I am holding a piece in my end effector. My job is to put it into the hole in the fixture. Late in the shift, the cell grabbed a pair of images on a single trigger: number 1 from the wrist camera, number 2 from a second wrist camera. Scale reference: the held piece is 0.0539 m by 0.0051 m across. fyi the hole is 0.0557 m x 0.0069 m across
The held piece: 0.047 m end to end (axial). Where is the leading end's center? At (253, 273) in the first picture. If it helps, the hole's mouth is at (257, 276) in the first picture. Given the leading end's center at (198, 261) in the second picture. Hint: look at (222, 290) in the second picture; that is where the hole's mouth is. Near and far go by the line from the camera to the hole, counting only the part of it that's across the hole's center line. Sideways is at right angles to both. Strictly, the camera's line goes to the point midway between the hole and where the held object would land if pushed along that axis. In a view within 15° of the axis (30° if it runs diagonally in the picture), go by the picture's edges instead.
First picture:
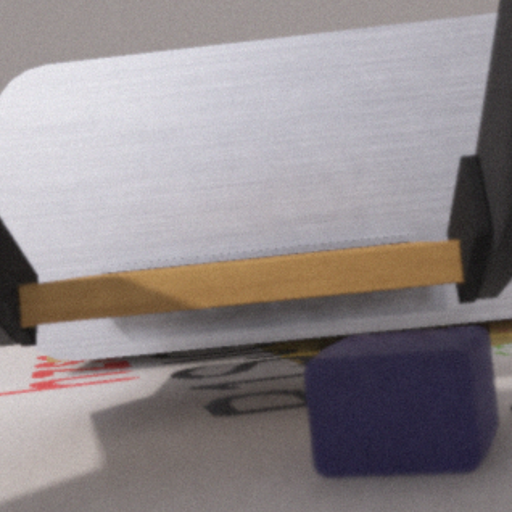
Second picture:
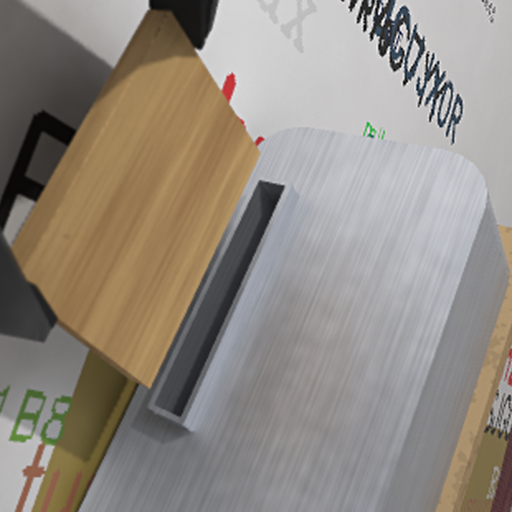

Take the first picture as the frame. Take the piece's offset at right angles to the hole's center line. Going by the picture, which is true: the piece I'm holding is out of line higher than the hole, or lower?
higher
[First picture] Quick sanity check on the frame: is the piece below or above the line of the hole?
Above
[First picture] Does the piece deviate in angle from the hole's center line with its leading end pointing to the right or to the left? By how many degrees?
0 deg
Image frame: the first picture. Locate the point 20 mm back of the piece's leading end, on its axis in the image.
(248, 277)
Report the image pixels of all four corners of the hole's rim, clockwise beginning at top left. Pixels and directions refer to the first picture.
(101, 273), (411, 241), (415, 279), (105, 311)
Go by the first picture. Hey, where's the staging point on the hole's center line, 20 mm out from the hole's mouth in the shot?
(252, 279)
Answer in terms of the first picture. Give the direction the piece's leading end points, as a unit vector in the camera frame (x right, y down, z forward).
[0.06, 0.00, 1.00]
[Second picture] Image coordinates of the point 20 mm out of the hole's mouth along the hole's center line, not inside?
(185, 248)
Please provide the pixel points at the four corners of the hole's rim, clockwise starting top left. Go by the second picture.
(259, 179), (285, 185), (180, 417), (153, 404)
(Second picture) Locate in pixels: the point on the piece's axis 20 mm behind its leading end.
(156, 214)
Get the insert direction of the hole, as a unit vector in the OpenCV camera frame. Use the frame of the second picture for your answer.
[0.48, 0.56, 0.68]
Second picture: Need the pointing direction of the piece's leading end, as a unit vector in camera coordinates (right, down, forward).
[0.48, 0.55, 0.68]
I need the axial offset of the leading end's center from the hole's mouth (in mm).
15.0
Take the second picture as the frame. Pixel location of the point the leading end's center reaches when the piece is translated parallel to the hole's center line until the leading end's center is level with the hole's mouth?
(225, 292)
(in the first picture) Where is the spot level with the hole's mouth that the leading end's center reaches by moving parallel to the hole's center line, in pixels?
(257, 271)
